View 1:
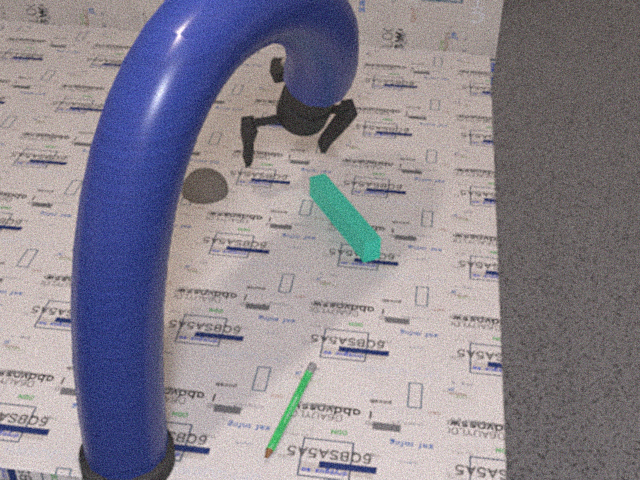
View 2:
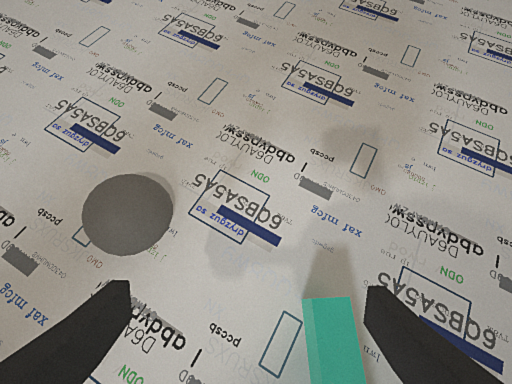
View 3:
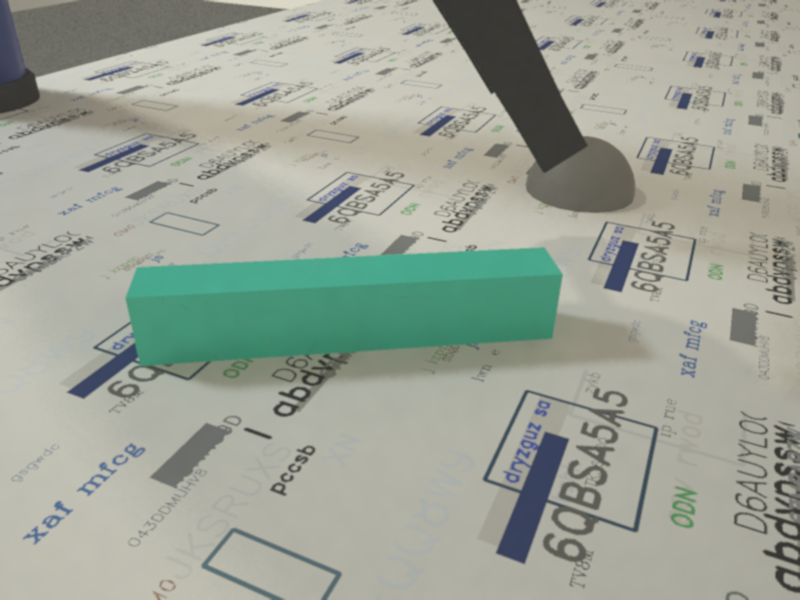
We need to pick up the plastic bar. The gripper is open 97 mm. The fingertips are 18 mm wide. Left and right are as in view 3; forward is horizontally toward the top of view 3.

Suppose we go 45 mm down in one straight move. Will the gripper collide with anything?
Yes
